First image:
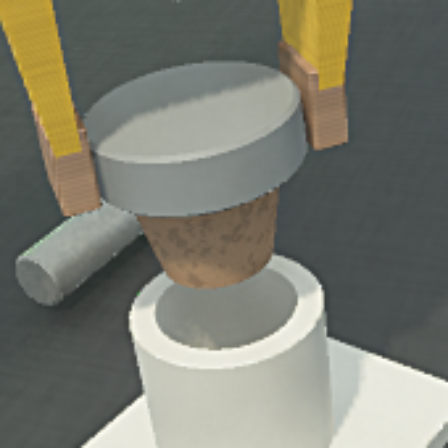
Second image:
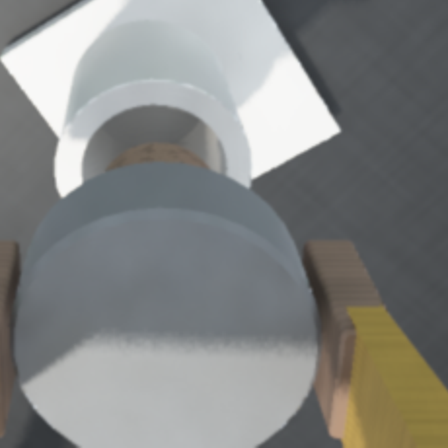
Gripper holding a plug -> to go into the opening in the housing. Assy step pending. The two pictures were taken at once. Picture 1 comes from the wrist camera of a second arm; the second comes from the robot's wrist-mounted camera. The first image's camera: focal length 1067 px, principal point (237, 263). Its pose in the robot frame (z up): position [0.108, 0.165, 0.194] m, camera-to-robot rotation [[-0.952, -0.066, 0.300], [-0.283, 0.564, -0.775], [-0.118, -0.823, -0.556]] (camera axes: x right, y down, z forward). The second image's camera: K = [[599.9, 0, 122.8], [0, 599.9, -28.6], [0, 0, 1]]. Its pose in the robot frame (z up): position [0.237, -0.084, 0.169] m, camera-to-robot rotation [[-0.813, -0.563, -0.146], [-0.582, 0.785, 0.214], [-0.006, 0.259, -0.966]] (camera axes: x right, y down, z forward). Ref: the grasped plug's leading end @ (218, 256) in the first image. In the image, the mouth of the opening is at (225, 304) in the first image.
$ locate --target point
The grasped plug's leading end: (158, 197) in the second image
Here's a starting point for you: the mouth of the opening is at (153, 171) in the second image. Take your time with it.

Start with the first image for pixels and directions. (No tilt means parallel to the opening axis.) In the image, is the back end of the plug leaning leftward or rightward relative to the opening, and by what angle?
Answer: Leftward, 2°
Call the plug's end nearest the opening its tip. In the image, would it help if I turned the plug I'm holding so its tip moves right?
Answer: No
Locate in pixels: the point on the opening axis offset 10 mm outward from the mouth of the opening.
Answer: (220, 269)
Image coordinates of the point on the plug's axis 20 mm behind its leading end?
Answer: (203, 180)
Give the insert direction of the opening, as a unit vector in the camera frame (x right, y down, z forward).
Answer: [0.12, 0.82, 0.56]
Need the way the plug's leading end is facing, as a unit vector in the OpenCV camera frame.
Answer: [0.15, 0.83, 0.54]
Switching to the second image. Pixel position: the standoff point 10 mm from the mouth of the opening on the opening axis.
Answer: (156, 198)
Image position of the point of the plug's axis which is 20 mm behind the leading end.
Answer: (160, 264)
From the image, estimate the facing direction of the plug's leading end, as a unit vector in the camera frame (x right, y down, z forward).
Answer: [0.03, -0.23, 0.97]
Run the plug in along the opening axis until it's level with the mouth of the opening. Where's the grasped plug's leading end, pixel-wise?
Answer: (155, 164)
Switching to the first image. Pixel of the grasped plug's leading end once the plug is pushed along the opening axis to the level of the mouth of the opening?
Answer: (224, 299)
